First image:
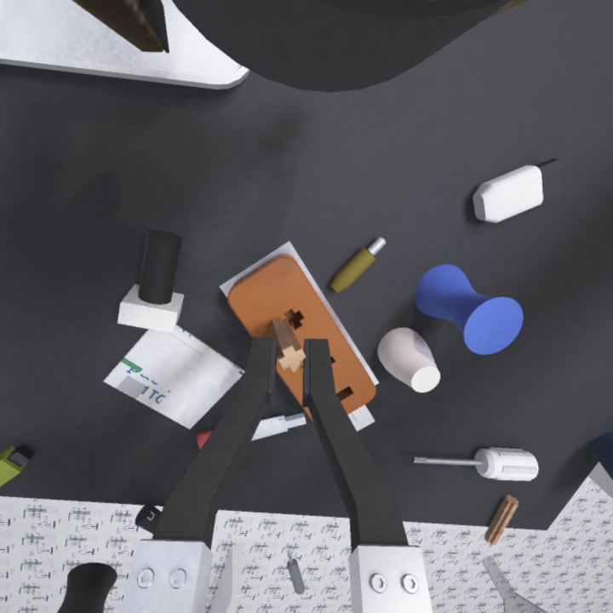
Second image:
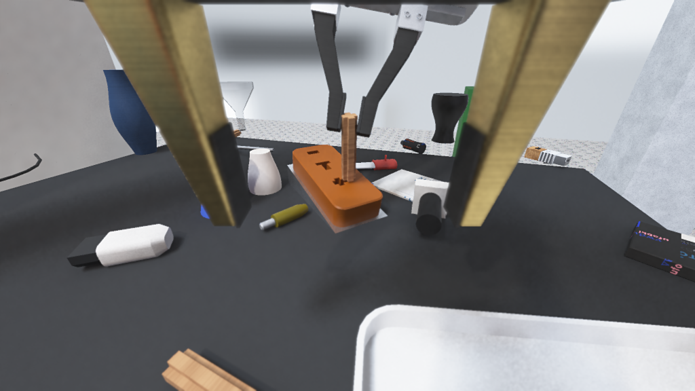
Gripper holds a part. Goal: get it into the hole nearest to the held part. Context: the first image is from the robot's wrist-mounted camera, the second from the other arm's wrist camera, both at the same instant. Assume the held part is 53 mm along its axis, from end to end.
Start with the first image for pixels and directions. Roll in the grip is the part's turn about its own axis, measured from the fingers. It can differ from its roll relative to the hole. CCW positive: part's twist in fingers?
+26°
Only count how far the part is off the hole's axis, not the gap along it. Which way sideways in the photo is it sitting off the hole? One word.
left
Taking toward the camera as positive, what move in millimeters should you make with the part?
2.9 mm
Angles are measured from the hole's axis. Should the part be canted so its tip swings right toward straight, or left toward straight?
Right
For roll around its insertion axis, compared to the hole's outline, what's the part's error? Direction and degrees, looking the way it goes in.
Clockwise 9°
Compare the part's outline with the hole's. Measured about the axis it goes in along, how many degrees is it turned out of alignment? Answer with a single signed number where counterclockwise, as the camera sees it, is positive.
-9 degrees
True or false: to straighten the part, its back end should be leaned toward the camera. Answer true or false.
false
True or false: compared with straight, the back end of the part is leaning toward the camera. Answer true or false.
true
